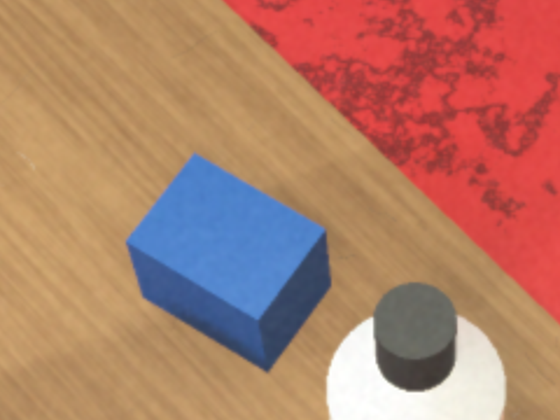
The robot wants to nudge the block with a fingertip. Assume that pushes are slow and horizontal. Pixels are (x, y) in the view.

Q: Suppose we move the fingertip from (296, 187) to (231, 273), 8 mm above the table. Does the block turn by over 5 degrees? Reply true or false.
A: true
